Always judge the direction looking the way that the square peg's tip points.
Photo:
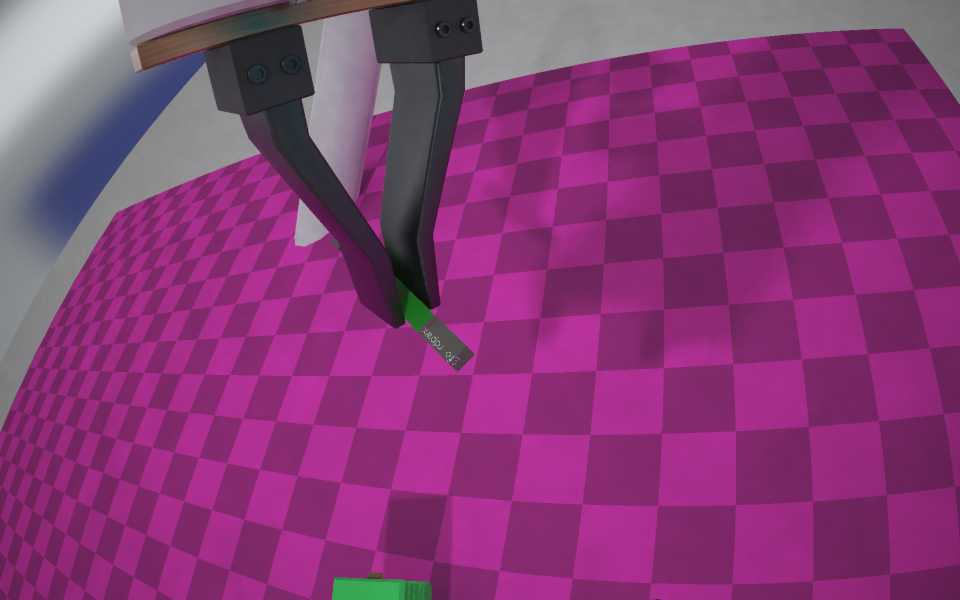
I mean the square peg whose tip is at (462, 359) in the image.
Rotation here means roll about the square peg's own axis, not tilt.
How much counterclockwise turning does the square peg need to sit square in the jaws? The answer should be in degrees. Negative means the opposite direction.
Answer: 28
